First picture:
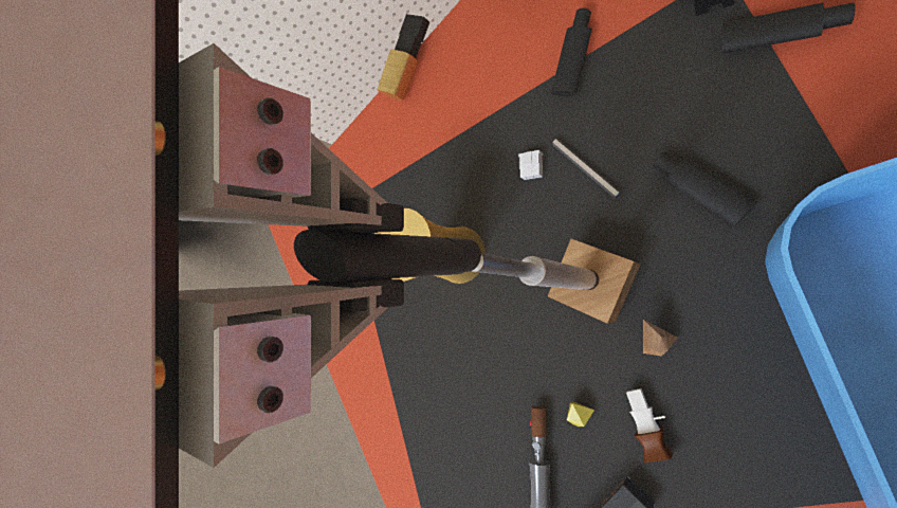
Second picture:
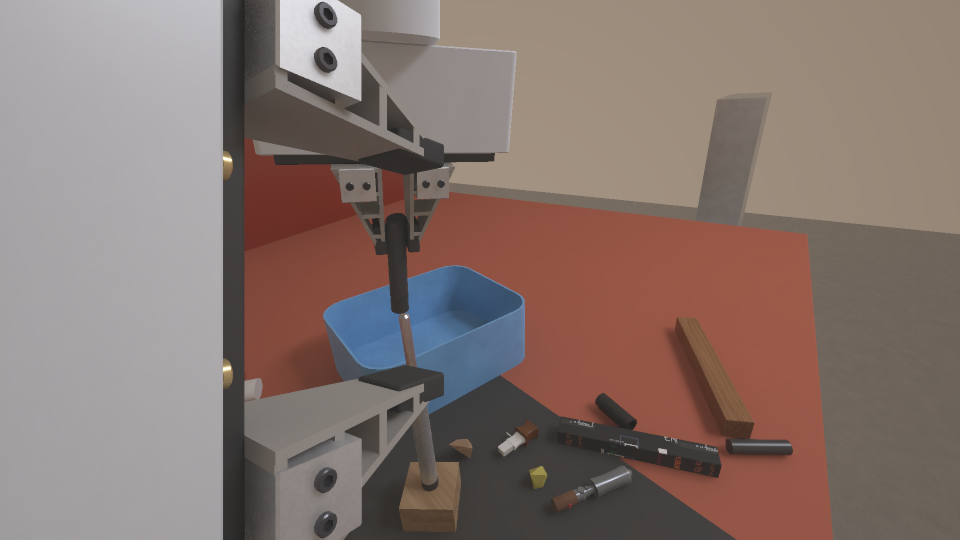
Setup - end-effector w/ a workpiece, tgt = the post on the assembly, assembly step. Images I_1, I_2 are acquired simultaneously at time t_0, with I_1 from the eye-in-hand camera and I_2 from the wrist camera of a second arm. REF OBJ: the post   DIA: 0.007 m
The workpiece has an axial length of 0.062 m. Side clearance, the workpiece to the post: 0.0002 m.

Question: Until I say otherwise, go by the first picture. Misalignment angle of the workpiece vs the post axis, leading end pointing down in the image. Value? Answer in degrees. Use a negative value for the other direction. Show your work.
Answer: Leading end at [467, 255]
50 mm back along its center line: [357, 255]
If it were straight, that would be at [368, 237]
The difference has a component of 19.5 px down in the image
At about 4.07 px/mm, that's 19.5 / 4.07 = 4.8 mm
Its rear end leans asin(4.8 / 50) = 6° that way, so its leading end points up in the image
Final answer: -6

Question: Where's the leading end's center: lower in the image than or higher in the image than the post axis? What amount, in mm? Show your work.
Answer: Leading end at [467, 255], post at [472, 261]
Gap along the axis ≈ 3.9 mm
Pushed straight on, it lands at [472, 256]
Its miss has a component of 4.9 px up in the image
Scale that way ≈ 2.88 px/mm
Offset = 4.9 / 2.88 = 1.7 mm
Final answer: higher, 1.7 mm

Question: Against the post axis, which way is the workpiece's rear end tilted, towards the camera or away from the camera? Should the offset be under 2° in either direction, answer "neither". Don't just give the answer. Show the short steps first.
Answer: If it were straight, the workpiece would be seen about 29° from end-on
It's seen about 33° from end-on
Its rear end leans 33 - 29 = 4° away from the camera, so its leading end points towards the camera
Final answer: away
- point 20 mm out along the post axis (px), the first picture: [441, 256]
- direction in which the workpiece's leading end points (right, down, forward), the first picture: [0.59, 0.00, 0.81]
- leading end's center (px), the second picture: [400, 309]
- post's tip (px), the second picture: [403, 314]
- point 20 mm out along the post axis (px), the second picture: [399, 286]
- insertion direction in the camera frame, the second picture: [0.06, 0.91, 0.41]
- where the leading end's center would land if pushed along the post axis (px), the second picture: [400, 314]
